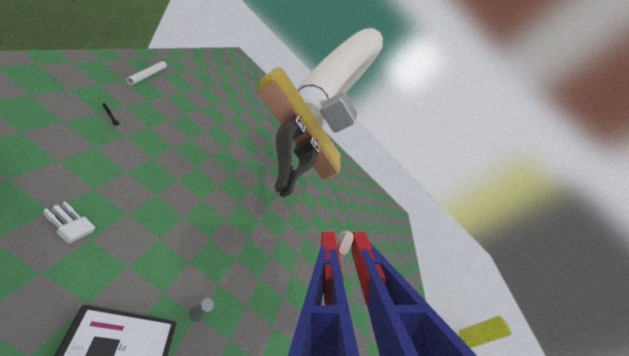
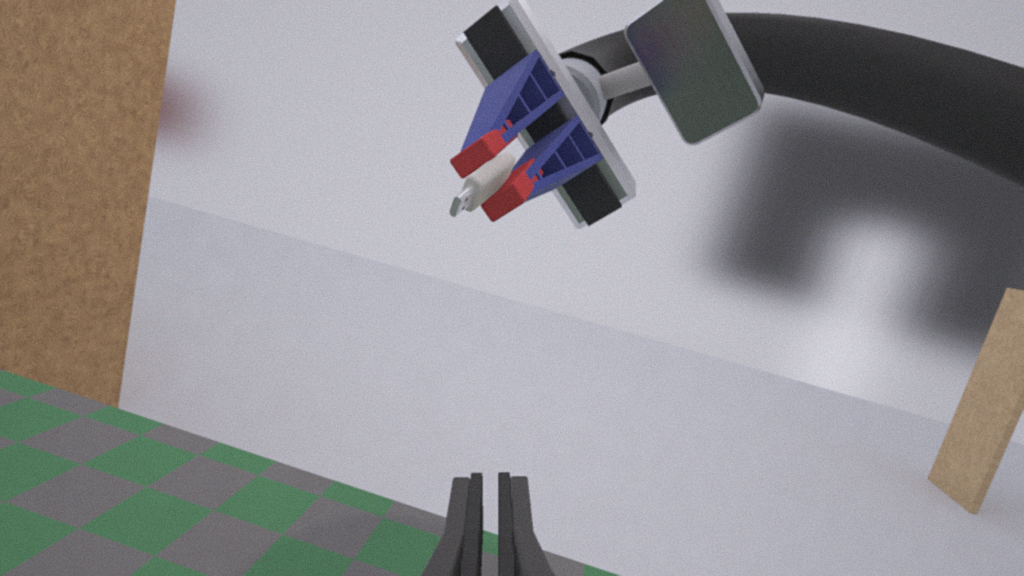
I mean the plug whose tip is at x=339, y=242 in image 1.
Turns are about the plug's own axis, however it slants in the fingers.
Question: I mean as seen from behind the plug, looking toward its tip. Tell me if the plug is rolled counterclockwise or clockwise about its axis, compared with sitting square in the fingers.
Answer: clockwise
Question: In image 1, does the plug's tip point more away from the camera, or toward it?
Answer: away
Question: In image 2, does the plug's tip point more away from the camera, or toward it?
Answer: toward
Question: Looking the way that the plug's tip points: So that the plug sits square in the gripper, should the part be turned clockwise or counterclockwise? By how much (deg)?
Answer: 26° counterclockwise
